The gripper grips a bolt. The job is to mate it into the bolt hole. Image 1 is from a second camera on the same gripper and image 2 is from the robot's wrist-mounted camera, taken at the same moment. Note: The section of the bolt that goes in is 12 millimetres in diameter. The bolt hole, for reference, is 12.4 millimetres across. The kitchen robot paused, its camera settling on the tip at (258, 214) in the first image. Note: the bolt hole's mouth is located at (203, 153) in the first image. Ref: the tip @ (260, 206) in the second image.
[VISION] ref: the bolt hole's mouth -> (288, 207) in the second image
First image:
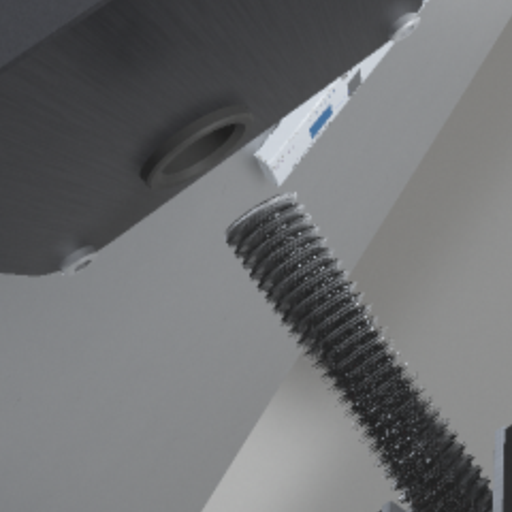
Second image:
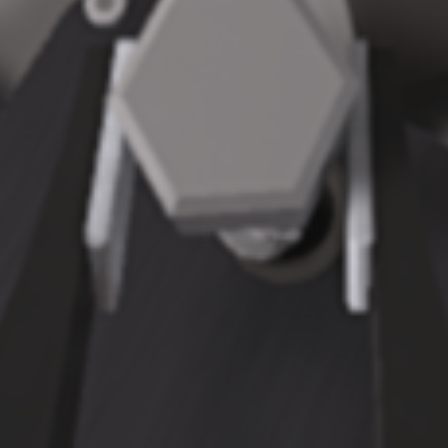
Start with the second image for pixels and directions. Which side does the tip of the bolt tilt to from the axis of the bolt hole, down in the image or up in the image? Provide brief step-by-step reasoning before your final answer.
Tip at (260, 206)
50 mm back along its center line: (240, 123)
If it were straight, that would be at (224, 99)
The difference has a component of 23.7 px down in the image
At about 11.2 px/mm, that's 23.7 / 11.2 = 2.1 mm
Its rear end leans asin(2.1 / 50) = 2° that way, so its tip points up in the image
Answer: up
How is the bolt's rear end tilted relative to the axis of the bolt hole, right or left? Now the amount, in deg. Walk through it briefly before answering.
Tip at (260, 206)
50 mm back along its center line: (240, 123)
If it were straight, that would be at (224, 99)
The difference has a component of 17.4 px right
At about 10.68 px/mm, that's 17.4 / 10.68 = 1.6 mm
Its rear end leans asin(1.6 / 50) = 2° that way, so its tip points left
Answer: 2° right
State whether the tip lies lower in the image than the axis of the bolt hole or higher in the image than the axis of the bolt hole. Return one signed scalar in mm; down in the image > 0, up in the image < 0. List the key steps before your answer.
Tip at (260, 206), bolt hole at (288, 207)
Gap along the axis ≈ 12.7 mm
Pushed straight in, it lands at (267, 225)
Its miss has a component of 18.1 px down in the image
Scale that way ≈ 8.24 px/mm
Offset = 18.1 / 8.24 = 2.2 mm
Answer: 2.2
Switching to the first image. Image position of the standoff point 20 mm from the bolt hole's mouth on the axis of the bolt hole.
(284, 262)
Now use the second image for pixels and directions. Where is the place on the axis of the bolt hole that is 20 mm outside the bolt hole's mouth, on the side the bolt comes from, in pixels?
(280, 174)
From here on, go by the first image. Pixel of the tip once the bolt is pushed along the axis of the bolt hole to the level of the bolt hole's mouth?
(205, 143)
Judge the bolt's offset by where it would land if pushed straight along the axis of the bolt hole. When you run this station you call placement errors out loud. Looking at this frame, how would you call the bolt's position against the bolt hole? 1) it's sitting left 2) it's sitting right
2
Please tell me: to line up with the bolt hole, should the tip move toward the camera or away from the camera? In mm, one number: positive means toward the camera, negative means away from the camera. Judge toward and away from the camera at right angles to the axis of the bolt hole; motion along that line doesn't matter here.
-3.4
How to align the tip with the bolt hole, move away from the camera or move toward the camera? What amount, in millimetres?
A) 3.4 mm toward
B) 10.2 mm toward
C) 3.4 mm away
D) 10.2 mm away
C
